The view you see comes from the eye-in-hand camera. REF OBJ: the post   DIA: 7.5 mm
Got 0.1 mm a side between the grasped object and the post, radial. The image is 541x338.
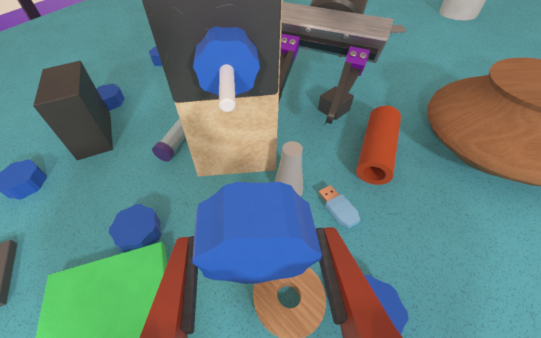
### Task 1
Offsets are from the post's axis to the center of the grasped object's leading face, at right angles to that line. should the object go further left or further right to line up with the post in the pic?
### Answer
further left
